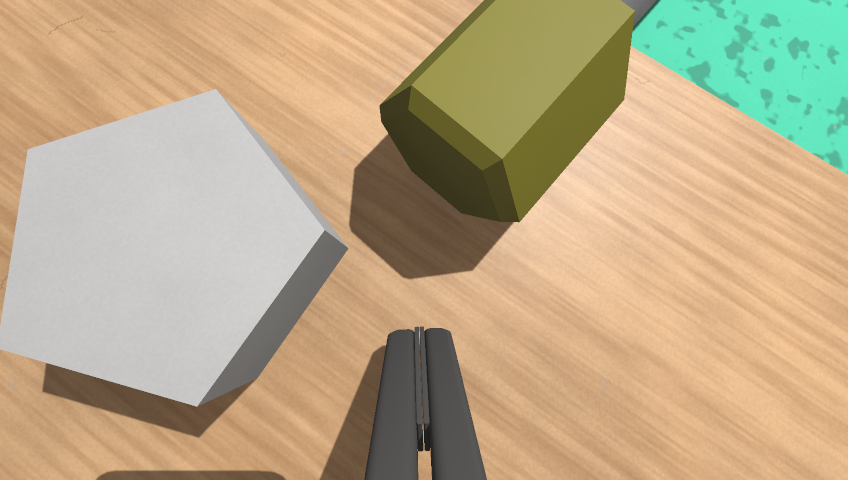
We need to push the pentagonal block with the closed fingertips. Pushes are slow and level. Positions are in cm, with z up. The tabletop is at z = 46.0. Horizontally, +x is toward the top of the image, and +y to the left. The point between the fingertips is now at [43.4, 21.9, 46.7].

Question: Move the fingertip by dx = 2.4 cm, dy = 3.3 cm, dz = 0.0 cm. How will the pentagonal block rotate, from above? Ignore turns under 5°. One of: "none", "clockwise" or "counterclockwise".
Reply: counterclockwise
